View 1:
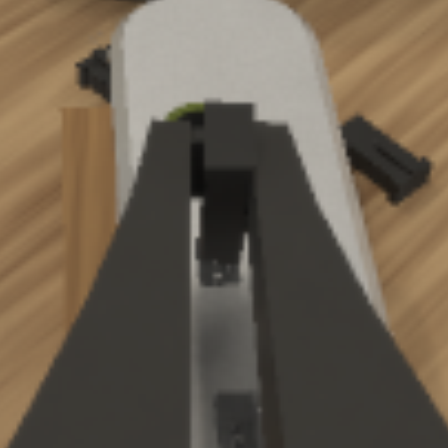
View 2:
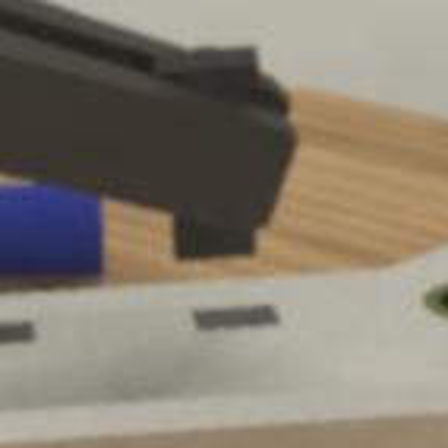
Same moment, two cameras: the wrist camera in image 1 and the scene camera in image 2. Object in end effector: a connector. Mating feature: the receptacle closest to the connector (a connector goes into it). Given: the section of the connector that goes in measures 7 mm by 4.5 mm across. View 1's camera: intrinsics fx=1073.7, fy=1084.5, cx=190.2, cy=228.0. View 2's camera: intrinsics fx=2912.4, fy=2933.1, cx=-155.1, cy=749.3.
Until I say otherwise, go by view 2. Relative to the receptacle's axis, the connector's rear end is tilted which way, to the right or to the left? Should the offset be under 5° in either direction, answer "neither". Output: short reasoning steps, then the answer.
Bottom at [214, 250]
10 mm back along its center line: [209, 137]
If it were straight, that would be at [215, 136]
The difference has a component of 5.4 px to the left
At about 12.03 px/mm, that's 5.4 / 12.03 = 0.4 mm
Its rear end leans asin(0.4 / 10) = 2° that way, so its bottom points to the right
Answer: neither
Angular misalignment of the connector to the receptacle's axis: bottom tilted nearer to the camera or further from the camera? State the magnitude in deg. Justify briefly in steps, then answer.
Bottom at [214, 250]
10 mm back along its center line: [209, 137]
If it were straight, that would be at [215, 136]
The difference has a component of 0.5 px nearer to the camera
At about 3.91 px/mm, that's 0.5 / 3.91 = 0.1 mm
Its rear end leans asin(0.1 / 10) = 1° that way, so its bottom points further from the camera
Answer: Further, 1°
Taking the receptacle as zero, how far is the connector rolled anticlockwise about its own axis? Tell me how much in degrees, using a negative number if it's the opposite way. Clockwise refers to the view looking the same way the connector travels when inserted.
-6
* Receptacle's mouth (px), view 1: [217, 260]
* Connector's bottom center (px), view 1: [220, 238]
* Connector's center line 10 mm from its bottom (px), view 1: [225, 179]
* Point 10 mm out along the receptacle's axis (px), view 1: [220, 202]
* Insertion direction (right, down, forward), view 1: [-0.02, 0.64, 0.77]
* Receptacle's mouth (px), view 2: [236, 317]
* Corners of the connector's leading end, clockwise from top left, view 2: [172, 244], [254, 238], [257, 257], [174, 263]
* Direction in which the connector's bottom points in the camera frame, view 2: [0.11, 0.86, 0.51]
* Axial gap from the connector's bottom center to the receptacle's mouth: 6.1 mm
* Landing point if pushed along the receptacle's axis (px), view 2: [214, 318]
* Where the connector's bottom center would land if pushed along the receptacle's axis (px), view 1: [218, 273]
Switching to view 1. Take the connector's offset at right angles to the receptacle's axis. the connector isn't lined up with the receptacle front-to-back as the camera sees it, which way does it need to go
back, away from the camera
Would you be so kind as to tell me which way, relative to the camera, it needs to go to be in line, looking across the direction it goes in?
Away from the camera
